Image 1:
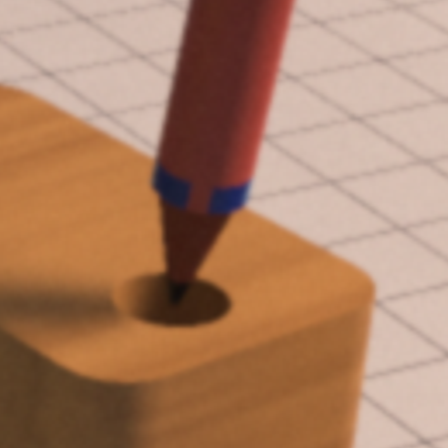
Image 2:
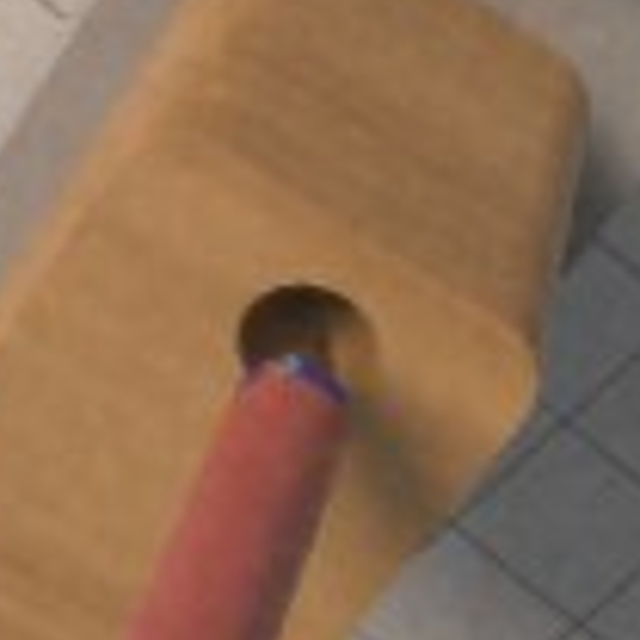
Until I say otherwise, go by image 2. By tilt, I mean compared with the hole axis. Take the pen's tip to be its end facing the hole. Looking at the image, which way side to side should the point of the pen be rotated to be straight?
Left
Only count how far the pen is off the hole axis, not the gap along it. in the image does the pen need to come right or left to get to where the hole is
left
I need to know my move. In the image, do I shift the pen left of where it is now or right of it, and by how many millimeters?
Left of it, 0.8 mm
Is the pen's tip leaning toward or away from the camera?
It's leaning away from the camera.
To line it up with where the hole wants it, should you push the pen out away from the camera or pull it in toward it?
Push out
